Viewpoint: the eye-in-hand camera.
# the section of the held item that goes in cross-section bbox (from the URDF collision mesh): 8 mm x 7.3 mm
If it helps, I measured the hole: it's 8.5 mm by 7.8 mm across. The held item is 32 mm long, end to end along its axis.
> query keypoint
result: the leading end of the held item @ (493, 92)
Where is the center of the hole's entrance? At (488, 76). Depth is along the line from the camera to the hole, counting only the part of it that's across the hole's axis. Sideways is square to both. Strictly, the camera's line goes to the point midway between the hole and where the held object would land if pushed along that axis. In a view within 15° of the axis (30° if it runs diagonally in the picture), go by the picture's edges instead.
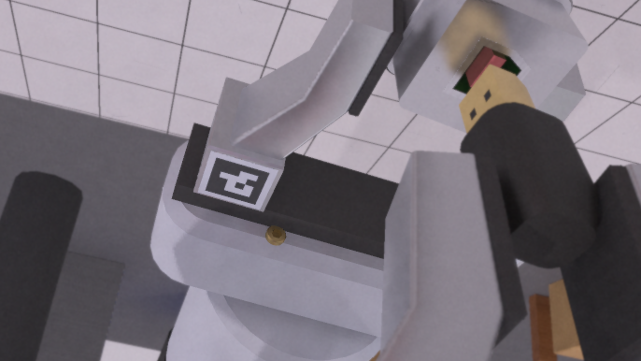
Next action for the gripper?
It's lined up and straight, so slide it straight in.
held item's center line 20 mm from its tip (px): (525, 176)
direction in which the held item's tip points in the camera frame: [0.10, -0.67, 0.74]
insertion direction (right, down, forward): [0.10, -0.67, 0.74]
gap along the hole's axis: 4.9 mm
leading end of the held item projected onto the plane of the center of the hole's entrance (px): (487, 75)
